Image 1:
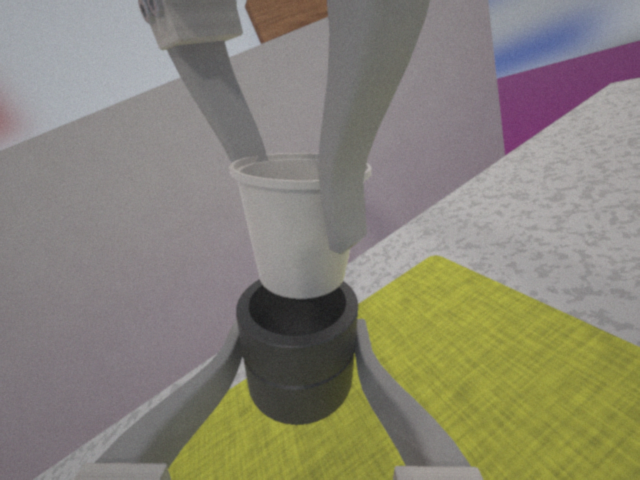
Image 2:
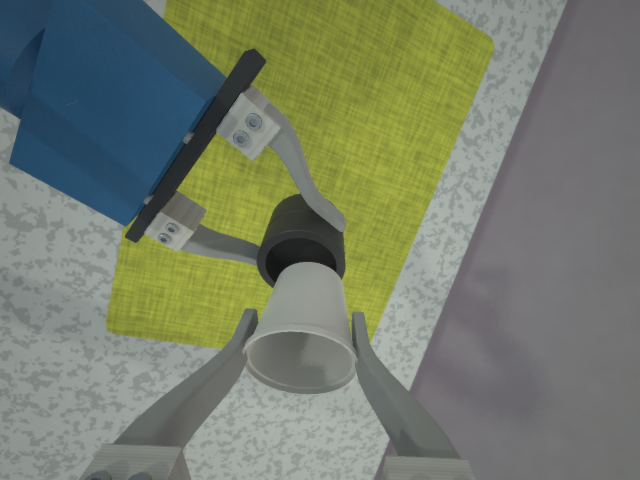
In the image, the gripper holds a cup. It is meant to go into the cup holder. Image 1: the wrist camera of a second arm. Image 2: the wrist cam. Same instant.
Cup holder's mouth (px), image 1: (298, 299)
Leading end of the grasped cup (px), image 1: (302, 271)
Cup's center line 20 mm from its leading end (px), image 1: (302, 221)
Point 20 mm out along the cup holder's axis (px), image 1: (296, 249)
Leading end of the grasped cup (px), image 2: (309, 287)
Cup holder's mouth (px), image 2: (300, 267)
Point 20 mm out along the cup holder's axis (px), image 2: (296, 299)
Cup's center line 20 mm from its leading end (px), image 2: (305, 322)
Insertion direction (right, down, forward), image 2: [0.03, -0.58, 0.82]
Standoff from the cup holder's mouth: 0.70 cm
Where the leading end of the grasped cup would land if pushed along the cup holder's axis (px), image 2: (310, 277)
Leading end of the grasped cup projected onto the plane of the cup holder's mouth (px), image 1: (302, 287)
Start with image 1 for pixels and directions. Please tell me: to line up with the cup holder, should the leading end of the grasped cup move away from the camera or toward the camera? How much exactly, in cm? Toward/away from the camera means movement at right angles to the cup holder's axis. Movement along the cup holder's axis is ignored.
Toward, 0.75 cm
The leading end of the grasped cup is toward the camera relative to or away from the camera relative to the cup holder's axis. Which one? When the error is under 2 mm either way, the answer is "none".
Away
